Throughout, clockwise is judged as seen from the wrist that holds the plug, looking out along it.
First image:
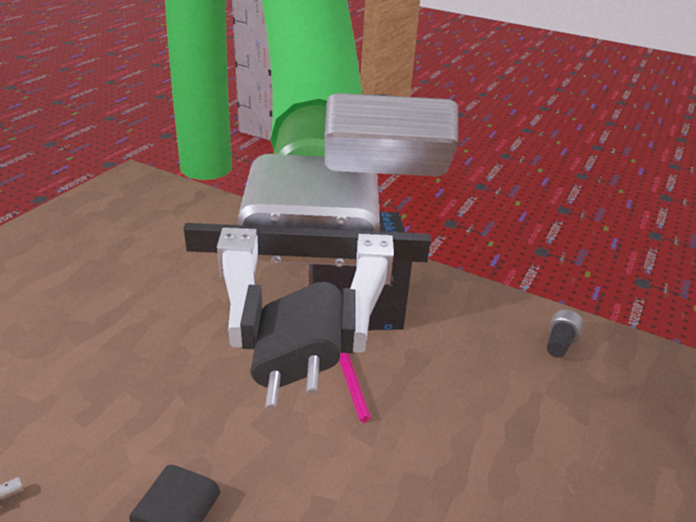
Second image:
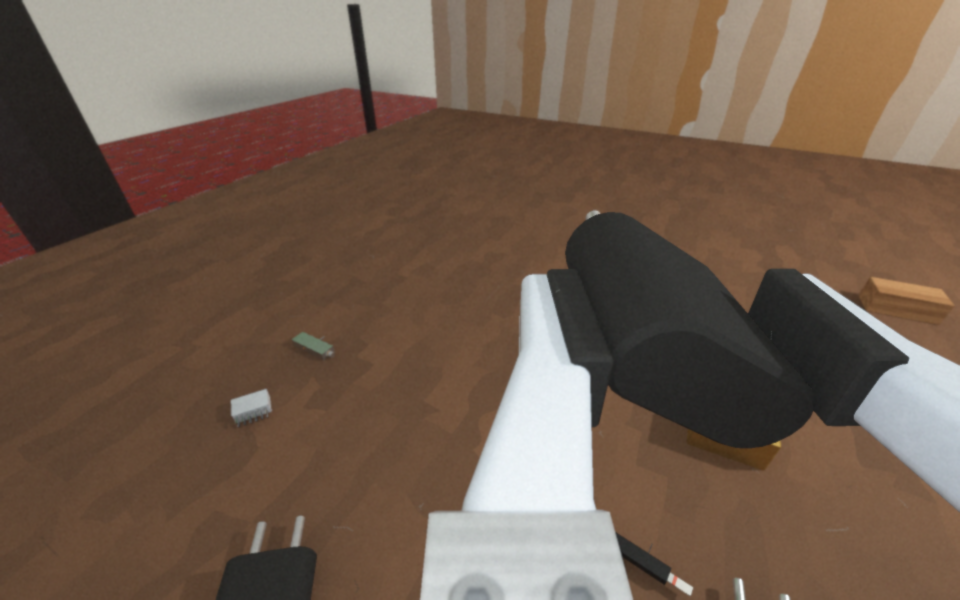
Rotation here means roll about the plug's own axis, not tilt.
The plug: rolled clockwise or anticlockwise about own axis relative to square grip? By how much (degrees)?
31 degrees clockwise
